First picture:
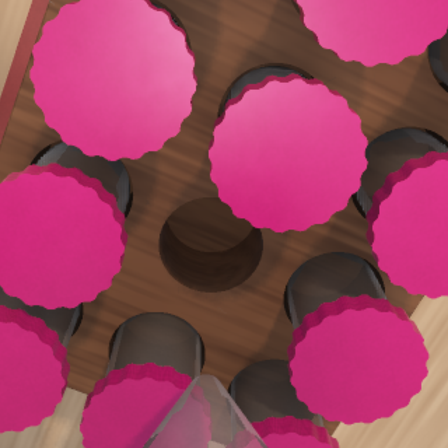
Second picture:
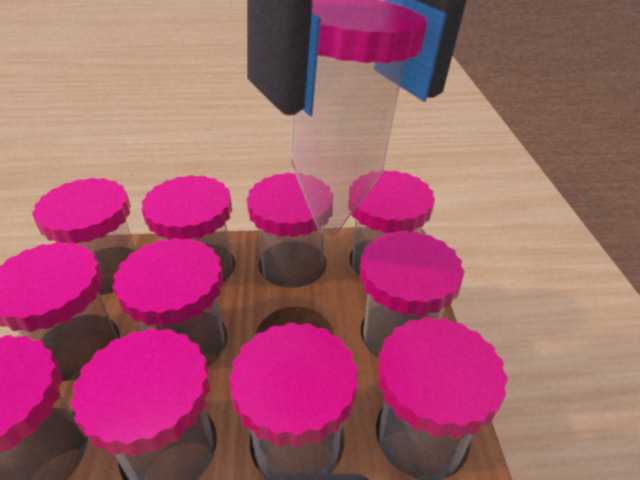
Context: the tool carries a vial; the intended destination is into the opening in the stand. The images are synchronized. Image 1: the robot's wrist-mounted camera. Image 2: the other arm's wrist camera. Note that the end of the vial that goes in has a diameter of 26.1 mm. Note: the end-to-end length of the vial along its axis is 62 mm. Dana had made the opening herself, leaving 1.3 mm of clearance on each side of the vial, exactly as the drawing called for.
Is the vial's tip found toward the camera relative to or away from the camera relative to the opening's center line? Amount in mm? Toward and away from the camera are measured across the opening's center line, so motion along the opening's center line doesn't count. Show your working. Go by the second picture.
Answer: The second picture: tip at [328, 228], opening at [294, 336]
The first picture: tip at [206, 386], opening at [210, 246]
Let g be the gap along the axis, d the offset away from the second picture's camera, and s the offset to the right in the second picture
s ≈ 11.5 mm
In the second picture it looks 31.8 mm out along the axis: 0.61 g + 0.79 d - 0.04 s = 31.8
In the first picture it looks -0.8 mm across the axis (right is positive): 0.9 d - 0.44 s = -0.8
Solving: g = 46.8 mm, d = 4.7 mm
So: 4.7 mm away
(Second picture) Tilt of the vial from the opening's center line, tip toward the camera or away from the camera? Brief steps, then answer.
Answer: If it were straight, the vial would be seen about 50° from end-on
It's seen about 54° from end-on
Its back end leans 54 - 50 = 4° away from the camera, so its tip points toward the camera
So: Toward
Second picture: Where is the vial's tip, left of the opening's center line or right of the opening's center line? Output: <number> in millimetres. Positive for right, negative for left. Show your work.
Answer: Tip at [328, 228], opening at [294, 336]
Gap along the axis ≈ 46.5 mm
Pushed straight in, it lands at [325, 325]
Its miss has a component of 31.4 px right
Scale that way ≈ 2.73 px/mm
Offset = 31.4 / 2.73 = 11.5 mm
So: 11.5
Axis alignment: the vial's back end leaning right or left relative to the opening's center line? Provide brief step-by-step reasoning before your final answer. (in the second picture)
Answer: Tip at [328, 228]
50 mm back along its center line: [349, 64]
If it were straight, that would be at [332, 67]
The difference has a component of 17.5 px right
At about 4.14 px/mm, that's 17.5 / 4.14 = 4.2 mm
Its back end leans asin(4.2 / 50) = 5° that way, so its tip points left
So: Right
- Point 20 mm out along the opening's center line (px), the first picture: [210, 279]
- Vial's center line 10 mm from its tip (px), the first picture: [205, 419]
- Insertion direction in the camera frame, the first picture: [0.01, -0.39, 0.92]
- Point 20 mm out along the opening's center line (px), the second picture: [293, 299]
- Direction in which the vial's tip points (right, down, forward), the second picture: [-0.09, 0.78, 0.61]
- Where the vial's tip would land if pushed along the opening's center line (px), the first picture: [207, 286]
